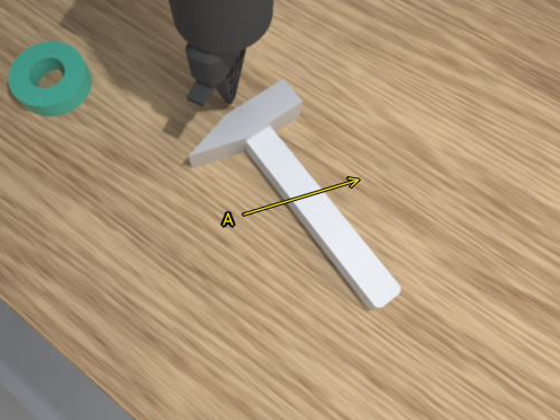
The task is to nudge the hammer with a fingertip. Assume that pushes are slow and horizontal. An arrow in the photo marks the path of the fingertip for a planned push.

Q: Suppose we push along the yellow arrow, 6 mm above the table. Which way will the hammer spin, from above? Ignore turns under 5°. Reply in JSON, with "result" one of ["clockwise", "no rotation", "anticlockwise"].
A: {"result": "anticlockwise"}
